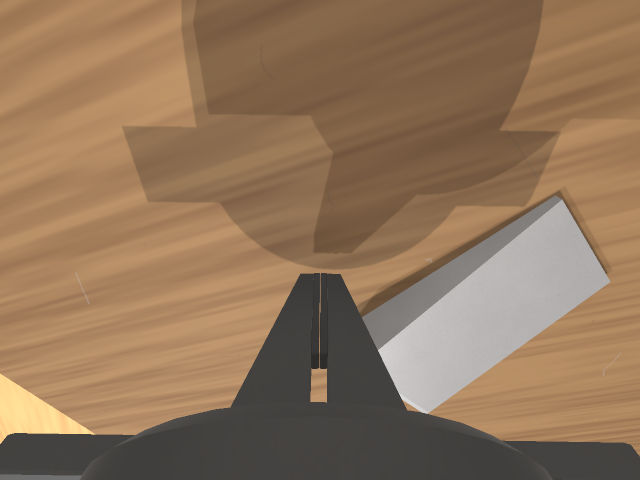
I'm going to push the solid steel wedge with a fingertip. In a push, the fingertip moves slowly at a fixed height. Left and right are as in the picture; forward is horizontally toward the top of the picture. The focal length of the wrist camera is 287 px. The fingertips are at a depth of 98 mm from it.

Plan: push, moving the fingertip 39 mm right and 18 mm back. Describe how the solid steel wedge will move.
It slides along with almost no turn.
